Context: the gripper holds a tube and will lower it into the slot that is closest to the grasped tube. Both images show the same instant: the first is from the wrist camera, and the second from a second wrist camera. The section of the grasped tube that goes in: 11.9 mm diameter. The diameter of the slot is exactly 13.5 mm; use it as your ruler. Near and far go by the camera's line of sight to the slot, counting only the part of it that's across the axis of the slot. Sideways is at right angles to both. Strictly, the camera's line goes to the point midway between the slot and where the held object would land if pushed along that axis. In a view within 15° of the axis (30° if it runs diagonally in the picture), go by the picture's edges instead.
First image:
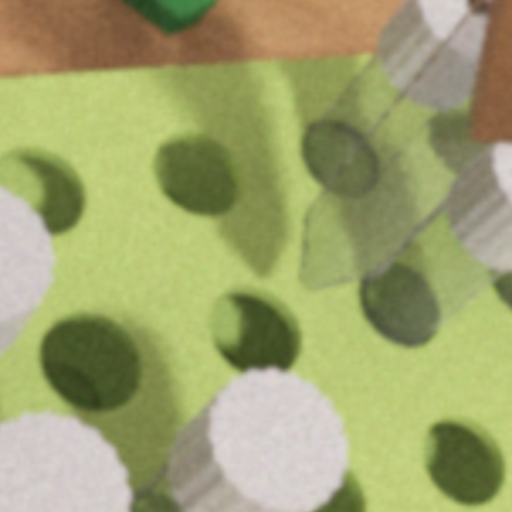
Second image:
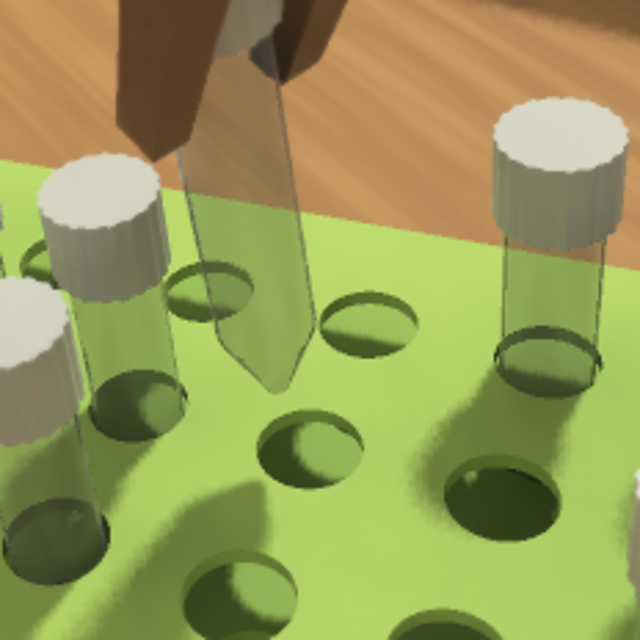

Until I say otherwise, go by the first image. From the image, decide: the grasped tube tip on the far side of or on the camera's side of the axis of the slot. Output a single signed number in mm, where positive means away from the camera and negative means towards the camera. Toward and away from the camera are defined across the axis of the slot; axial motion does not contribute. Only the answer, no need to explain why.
3.2

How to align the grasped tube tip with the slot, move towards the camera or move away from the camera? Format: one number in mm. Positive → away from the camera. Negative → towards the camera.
-3.2

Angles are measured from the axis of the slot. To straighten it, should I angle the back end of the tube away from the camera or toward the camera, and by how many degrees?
Toward the camera, 4 degrees

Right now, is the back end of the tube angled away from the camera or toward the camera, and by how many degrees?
Away from the camera, 4 degrees

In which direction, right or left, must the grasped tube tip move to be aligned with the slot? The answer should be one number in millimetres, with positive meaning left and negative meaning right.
0.3
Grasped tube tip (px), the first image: [309, 281]
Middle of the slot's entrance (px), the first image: [255, 331]
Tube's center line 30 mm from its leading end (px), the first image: [426, 145]
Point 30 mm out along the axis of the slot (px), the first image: [361, 224]
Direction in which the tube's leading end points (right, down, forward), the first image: [-0.46, 0.57, 0.68]
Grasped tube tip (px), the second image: [277, 385]
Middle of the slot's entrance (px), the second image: [309, 448]
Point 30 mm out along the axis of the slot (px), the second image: [293, 268]
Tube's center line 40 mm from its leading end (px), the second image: [228, 128]
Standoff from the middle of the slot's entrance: 11.6 mm
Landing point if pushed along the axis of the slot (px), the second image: [283, 449]
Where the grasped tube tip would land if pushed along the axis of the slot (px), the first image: [271, 319]
